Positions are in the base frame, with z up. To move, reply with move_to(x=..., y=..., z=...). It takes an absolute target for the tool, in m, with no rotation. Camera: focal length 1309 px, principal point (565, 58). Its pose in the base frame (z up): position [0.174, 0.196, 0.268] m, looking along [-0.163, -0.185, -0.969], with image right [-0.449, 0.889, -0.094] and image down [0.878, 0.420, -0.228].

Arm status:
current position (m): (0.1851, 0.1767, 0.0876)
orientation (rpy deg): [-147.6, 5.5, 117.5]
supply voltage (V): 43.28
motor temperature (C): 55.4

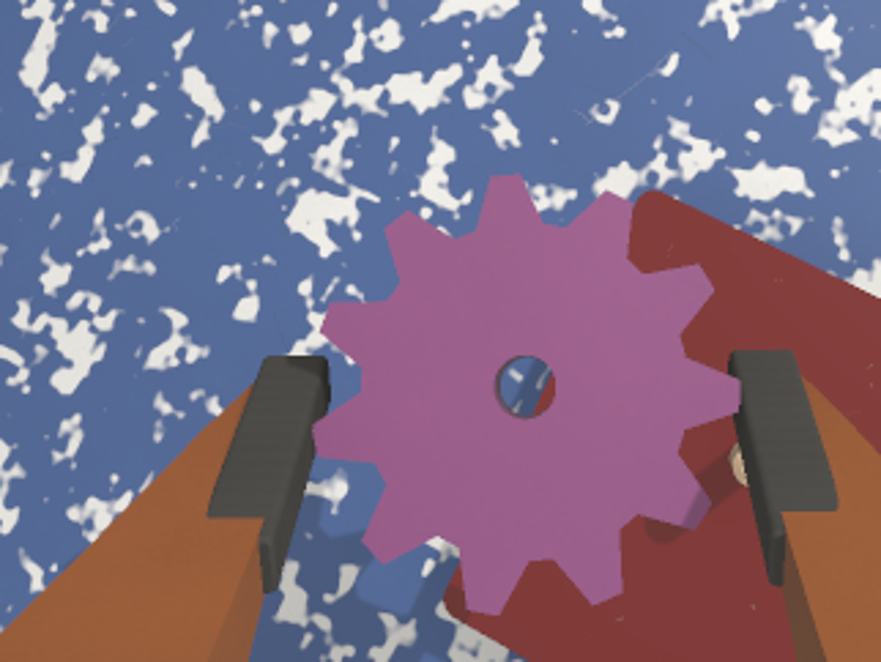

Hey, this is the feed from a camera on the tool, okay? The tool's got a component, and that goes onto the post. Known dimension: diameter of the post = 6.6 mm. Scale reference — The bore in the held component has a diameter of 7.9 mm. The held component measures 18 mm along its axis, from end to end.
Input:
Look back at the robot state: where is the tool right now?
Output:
(0.1851, 0.1767, 0.0876)
